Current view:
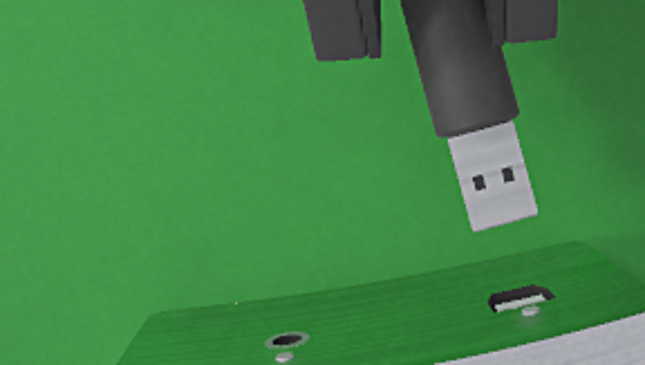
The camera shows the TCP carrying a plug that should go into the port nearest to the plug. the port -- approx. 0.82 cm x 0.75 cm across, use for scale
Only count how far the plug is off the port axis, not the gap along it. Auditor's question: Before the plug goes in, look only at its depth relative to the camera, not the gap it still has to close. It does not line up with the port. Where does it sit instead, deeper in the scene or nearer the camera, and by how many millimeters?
Nearer the camera, 4.3 mm

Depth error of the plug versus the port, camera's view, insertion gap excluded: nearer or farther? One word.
nearer

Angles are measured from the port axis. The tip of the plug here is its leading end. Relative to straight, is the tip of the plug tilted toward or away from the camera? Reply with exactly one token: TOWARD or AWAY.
TOWARD

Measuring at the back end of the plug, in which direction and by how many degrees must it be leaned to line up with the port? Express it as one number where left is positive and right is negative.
-6°

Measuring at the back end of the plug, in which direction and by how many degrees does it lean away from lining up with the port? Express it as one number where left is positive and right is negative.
+6°

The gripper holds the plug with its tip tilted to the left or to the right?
The tip is tilted to the right.
